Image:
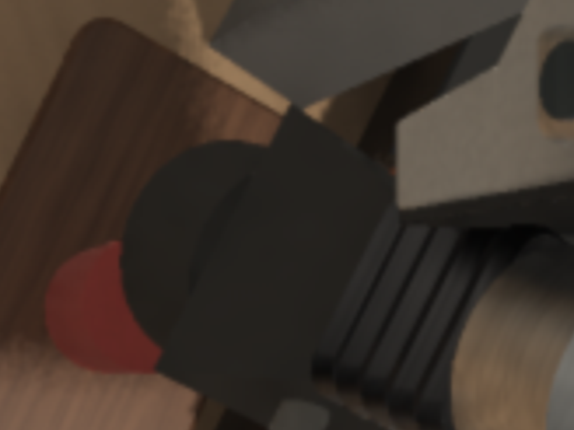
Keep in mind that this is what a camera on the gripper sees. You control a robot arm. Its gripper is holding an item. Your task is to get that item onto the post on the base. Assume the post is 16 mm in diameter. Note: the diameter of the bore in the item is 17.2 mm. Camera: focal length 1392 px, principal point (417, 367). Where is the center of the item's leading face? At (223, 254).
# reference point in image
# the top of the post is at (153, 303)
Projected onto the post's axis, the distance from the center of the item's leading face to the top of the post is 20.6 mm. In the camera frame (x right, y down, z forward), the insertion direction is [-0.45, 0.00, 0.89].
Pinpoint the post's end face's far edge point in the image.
(219, 290)
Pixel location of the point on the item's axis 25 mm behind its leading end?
(367, 304)
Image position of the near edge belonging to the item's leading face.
(119, 277)
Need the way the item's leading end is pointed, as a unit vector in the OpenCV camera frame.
[-0.60, -0.24, 0.76]
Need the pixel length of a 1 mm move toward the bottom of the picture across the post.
8.9
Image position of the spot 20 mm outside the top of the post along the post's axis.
(208, 295)
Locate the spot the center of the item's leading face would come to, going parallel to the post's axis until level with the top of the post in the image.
(164, 267)
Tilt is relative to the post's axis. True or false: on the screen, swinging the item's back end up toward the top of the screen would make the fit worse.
False
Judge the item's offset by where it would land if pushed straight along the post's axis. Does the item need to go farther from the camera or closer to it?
Closer to the camera, by 2.2 mm.
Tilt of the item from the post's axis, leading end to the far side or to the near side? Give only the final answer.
Near side
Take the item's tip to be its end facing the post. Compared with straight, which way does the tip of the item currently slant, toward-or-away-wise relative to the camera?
Toward the camera
